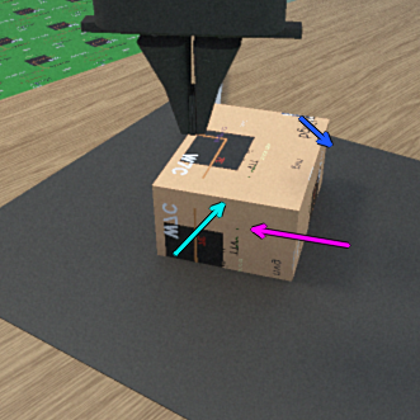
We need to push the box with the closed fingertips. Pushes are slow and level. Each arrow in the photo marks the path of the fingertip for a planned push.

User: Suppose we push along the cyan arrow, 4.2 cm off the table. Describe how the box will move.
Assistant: It slides along with almost no turn.
